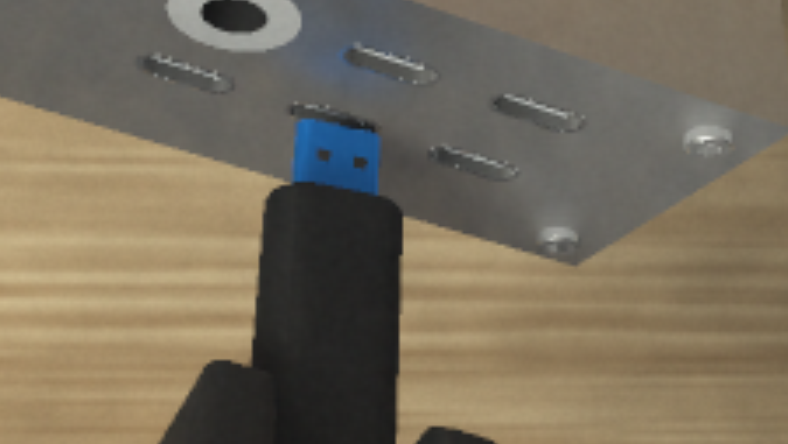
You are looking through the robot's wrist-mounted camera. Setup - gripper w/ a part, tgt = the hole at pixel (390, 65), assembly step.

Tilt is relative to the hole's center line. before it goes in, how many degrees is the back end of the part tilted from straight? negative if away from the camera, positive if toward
-5.1°
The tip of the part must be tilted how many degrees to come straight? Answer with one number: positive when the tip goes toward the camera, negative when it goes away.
-5.1°
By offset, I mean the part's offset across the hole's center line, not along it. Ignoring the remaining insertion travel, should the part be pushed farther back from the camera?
No.
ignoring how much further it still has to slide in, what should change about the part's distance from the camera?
make it closer
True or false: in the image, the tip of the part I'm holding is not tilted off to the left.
False
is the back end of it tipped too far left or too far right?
right
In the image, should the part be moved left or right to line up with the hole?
Right
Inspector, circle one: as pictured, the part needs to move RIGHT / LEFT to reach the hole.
Right
